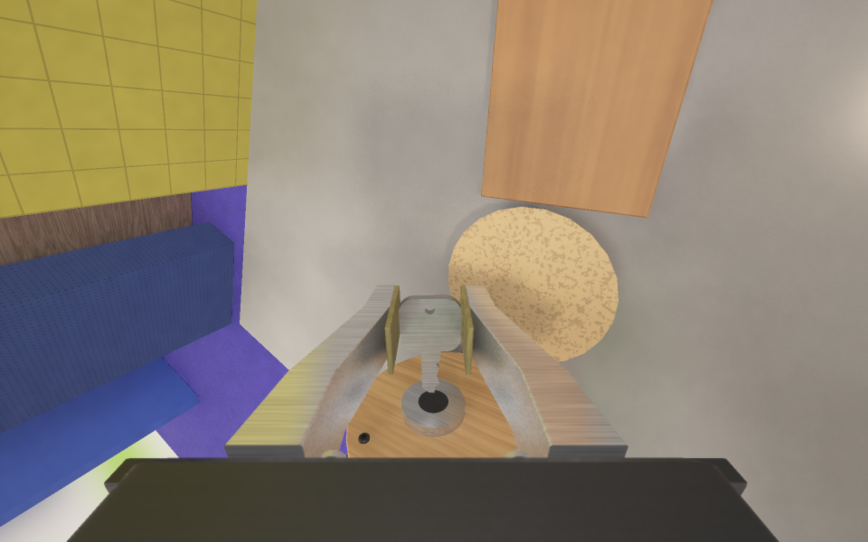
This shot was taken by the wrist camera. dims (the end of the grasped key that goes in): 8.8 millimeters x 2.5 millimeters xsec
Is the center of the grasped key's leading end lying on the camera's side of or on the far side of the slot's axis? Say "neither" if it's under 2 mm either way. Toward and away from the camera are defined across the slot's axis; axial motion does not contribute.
neither

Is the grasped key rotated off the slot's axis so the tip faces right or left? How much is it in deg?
right, 1°

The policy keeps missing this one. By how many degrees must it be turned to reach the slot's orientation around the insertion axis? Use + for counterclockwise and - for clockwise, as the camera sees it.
-30°

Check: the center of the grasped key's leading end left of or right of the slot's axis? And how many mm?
left, 1 mm

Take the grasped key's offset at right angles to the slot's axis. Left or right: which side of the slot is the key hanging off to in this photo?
left
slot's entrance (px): [433, 401]
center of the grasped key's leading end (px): [431, 390]
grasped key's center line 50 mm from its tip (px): [429, 297]
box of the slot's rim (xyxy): [424, 395, 442, 406]
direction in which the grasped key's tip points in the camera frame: [0.01, 0.92, 0.39]
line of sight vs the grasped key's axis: 47°
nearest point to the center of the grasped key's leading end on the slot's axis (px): [433, 389]
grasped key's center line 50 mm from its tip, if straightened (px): [431, 297]
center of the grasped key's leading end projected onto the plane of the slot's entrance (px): [431, 402]
